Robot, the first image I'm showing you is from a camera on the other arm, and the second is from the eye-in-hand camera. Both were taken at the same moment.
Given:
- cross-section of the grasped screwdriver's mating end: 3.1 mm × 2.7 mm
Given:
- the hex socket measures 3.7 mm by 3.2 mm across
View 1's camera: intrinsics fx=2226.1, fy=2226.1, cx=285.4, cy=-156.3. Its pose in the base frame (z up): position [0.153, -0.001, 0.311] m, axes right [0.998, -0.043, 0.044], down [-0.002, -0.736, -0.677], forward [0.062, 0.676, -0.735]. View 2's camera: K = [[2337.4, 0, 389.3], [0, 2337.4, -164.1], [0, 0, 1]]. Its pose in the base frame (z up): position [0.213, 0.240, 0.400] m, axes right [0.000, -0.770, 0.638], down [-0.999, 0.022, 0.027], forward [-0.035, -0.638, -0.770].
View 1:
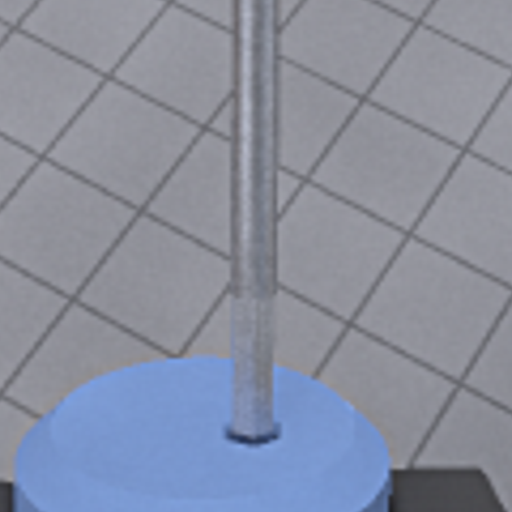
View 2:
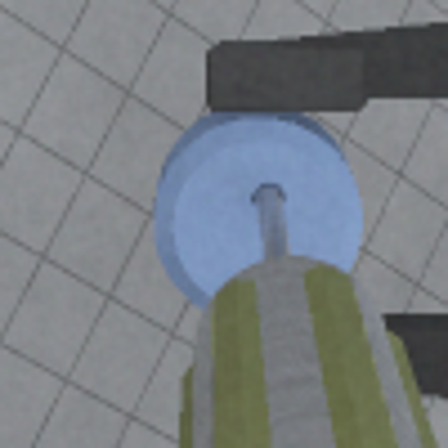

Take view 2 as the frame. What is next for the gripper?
It's lined up and straight, so push it straight in.
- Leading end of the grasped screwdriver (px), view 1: (252, 428)
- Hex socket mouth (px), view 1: (252, 430)
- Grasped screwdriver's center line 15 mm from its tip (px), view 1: (254, 220)
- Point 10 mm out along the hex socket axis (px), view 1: (253, 293)
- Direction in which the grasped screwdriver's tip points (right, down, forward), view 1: [-0.01, 0.98, 0.21]
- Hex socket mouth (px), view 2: (268, 198)
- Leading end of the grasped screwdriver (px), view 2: (268, 198)
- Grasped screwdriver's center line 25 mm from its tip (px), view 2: (275, 241)
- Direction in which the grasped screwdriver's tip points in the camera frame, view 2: [-0.08, -0.03, 1.00]
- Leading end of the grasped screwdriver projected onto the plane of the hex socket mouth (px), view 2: (268, 198)
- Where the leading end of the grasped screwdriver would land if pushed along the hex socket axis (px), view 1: (252, 430)
